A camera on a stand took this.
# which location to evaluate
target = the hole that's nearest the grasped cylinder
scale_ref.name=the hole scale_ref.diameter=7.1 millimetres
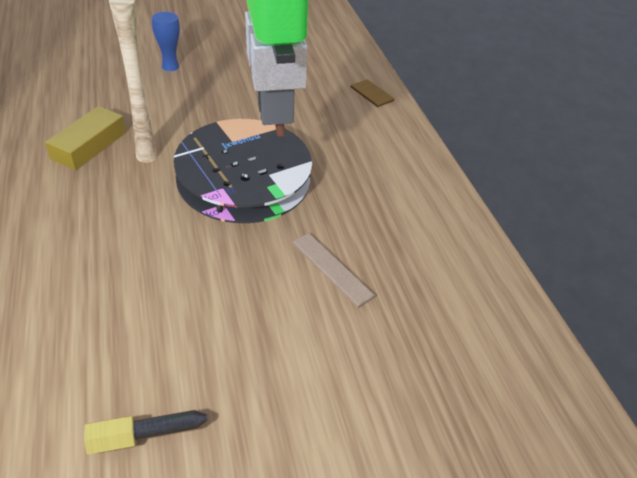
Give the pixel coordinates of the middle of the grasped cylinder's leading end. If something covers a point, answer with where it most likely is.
(281, 133)
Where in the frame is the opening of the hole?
(280, 166)
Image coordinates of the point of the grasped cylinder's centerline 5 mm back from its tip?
(280, 127)
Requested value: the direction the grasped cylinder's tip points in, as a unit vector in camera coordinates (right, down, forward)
[0.11, 0.75, 0.65]
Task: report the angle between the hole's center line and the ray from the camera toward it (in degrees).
50.9 deg
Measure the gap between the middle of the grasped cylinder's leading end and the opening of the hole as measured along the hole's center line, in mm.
33.5 mm
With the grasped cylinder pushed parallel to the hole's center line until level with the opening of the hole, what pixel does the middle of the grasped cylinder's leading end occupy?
(279, 169)
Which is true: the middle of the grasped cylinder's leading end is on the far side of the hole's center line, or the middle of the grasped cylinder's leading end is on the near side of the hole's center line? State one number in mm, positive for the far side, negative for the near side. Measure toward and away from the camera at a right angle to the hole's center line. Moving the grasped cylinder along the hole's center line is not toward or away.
-3.4
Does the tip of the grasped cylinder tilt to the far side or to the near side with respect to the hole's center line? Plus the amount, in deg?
Hard to tell from this view: probably between 34.0 deg to the near side and 1.0 deg to the far side. A closer look or another angle would help.
